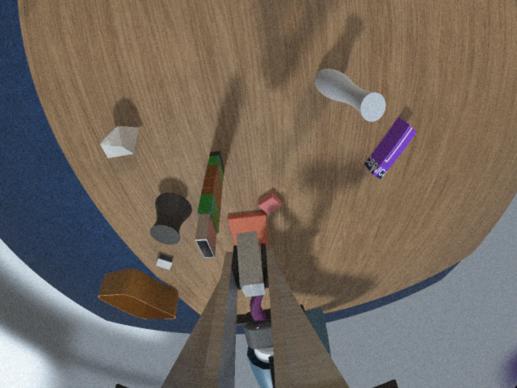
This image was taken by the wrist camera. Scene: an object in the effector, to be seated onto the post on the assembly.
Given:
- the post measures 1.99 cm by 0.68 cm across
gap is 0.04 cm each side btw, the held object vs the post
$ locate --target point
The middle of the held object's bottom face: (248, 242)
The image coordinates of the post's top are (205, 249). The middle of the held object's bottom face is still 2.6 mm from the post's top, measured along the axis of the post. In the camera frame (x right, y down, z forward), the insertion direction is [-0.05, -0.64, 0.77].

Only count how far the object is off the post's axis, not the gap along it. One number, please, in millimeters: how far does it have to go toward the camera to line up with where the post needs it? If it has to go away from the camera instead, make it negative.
-12.5 mm

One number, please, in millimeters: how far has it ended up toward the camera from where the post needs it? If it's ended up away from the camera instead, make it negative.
+12.5 mm

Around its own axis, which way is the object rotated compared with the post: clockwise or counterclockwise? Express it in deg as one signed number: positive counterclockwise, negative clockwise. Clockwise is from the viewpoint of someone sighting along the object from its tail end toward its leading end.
0

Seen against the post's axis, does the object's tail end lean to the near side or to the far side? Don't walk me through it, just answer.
Far side

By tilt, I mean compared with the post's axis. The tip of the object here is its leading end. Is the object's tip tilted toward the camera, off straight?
Yes.

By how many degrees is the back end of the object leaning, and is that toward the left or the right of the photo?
4°, toward the right.

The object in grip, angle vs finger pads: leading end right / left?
Left
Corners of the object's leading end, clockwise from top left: (236, 233), (256, 230), (259, 250), (242, 252)
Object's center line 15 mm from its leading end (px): (251, 268)
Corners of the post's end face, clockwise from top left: (194, 239), (206, 239), (214, 257), (204, 258)
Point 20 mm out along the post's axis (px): (202, 279)
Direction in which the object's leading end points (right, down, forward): [-0.09, -0.73, 0.67]
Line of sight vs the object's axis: 62°
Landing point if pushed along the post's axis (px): (248, 238)
